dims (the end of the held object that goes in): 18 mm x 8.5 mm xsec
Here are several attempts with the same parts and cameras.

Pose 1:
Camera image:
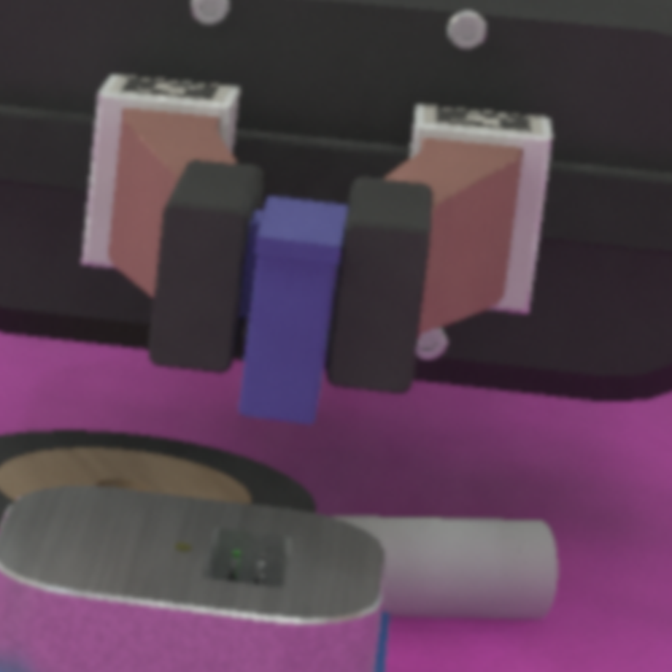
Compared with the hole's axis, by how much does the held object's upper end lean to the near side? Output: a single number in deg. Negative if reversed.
1
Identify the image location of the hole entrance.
[247, 556]
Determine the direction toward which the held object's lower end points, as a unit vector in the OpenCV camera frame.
[-0.07, 0.95, 0.31]
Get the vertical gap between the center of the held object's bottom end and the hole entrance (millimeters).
20 mm

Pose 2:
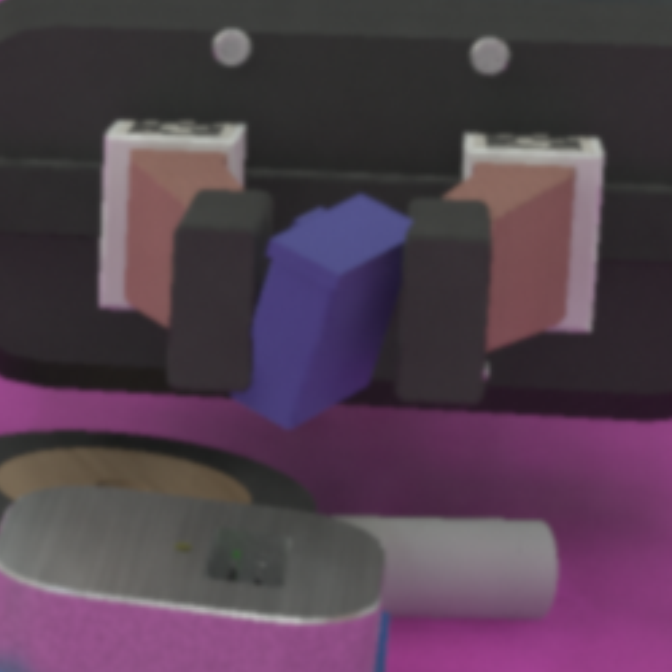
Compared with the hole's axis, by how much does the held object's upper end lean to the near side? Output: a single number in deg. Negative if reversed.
13
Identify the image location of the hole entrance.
[247, 556]
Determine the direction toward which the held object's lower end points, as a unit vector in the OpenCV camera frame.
[-0.18, 0.83, 0.52]
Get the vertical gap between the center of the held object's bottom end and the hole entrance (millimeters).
20 mm

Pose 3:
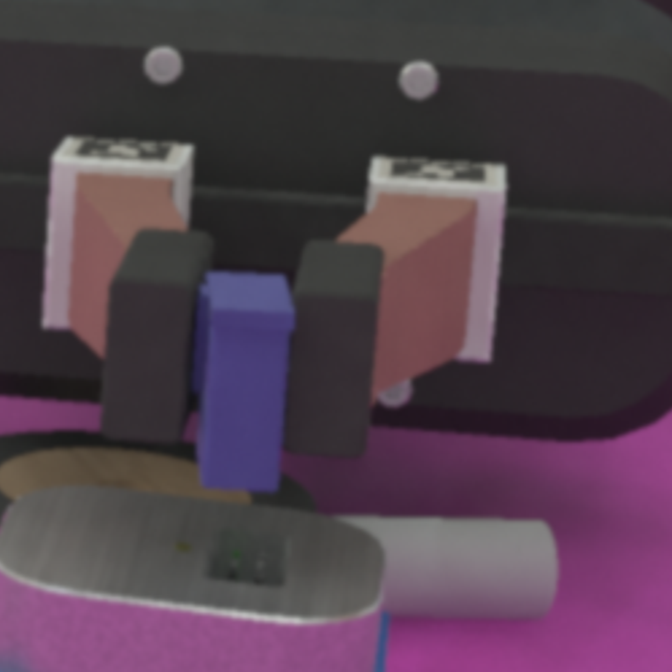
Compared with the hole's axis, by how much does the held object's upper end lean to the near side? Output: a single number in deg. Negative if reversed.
-2
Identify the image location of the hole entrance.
[247, 556]
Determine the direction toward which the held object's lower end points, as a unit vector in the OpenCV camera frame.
[-0.03, 0.97, 0.26]
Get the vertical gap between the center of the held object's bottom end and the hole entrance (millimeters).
11 mm

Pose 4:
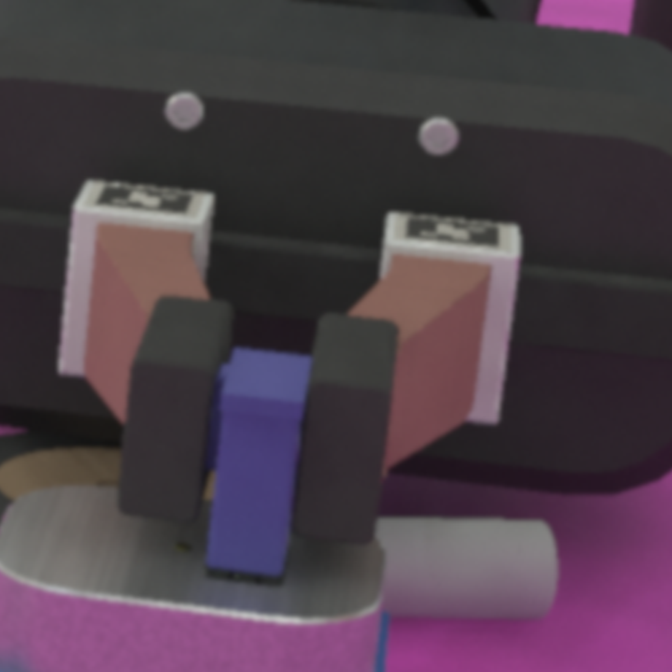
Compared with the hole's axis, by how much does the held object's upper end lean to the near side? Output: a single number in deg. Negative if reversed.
0
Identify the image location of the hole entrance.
[247, 556]
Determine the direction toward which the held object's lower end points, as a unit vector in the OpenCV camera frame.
[-0.06, 0.95, 0.30]
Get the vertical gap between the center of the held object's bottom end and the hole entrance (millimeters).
1 mm

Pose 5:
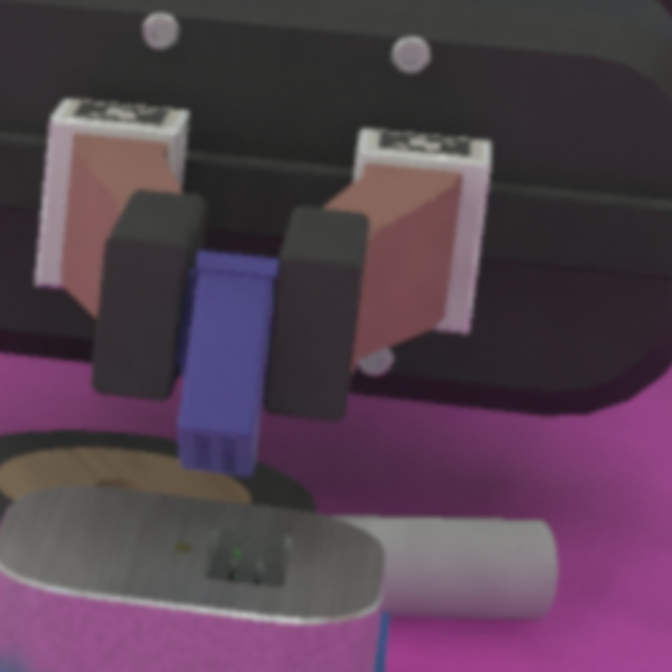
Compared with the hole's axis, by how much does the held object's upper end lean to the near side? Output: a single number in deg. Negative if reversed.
-32
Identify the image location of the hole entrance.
[247, 556]
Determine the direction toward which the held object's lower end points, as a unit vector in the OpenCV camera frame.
[-0.16, 0.96, -0.24]
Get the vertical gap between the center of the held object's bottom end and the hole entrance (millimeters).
12 mm

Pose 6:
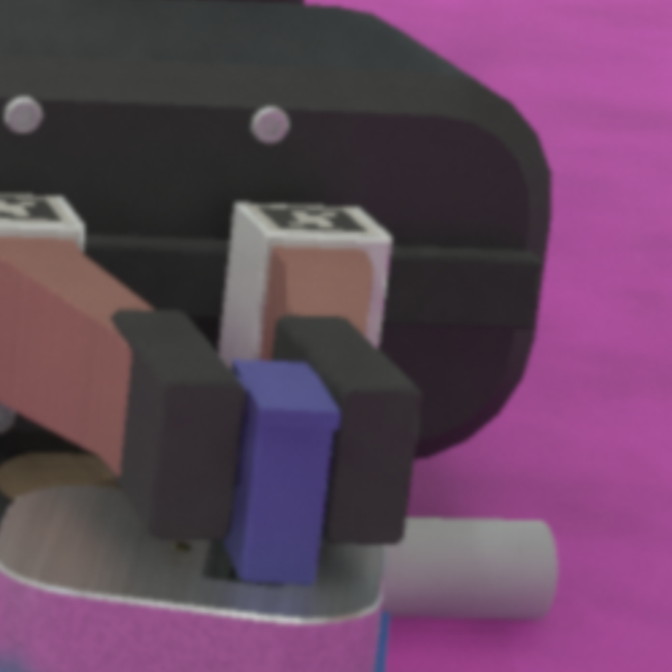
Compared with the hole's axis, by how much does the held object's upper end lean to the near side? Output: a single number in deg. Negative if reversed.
0
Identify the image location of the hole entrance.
[247, 556]
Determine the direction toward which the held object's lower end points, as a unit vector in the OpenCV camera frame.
[-0.06, 0.95, 0.30]
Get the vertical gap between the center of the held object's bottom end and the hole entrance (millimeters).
0 mm

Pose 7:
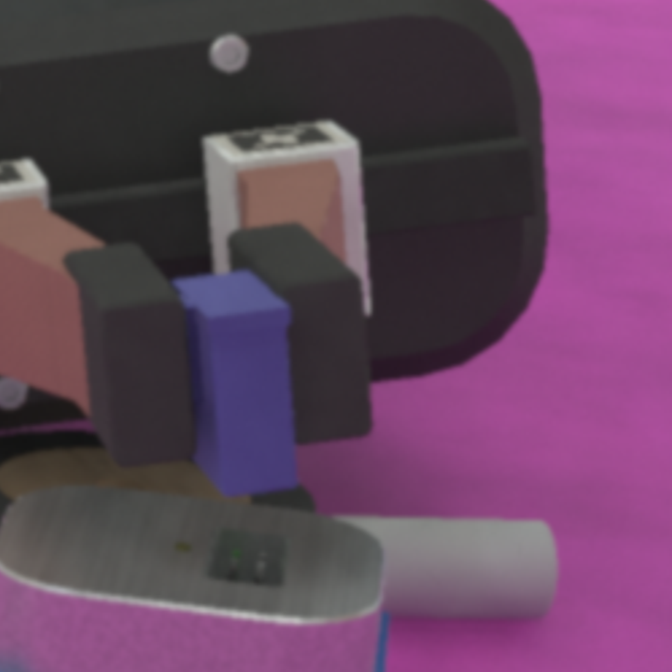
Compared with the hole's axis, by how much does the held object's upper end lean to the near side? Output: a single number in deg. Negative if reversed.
0
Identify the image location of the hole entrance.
[247, 556]
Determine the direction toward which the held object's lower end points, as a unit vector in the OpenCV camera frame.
[0.12, 0.96, 0.25]
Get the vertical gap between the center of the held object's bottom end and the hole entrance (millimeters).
12 mm

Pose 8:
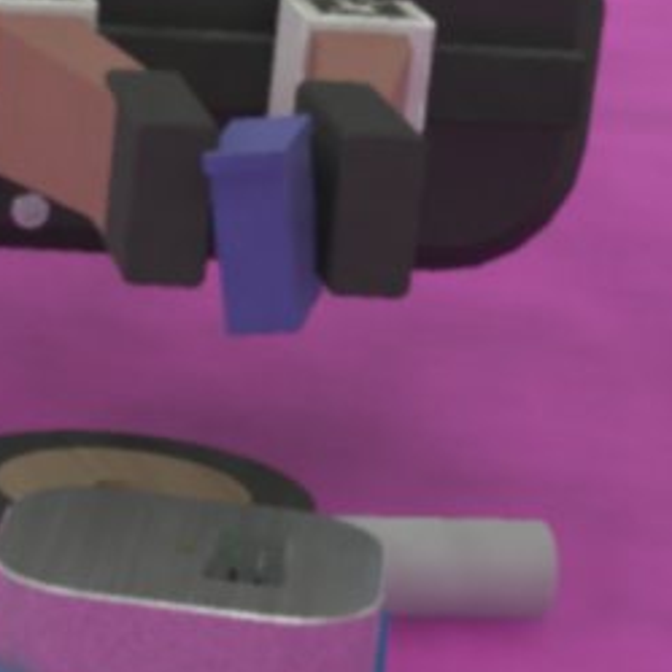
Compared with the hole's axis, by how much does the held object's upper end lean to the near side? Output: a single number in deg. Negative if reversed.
0
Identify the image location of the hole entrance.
[247, 556]
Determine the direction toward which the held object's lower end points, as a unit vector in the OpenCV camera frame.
[0.14, 0.96, 0.26]
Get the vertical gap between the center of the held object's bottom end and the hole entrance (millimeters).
28 mm
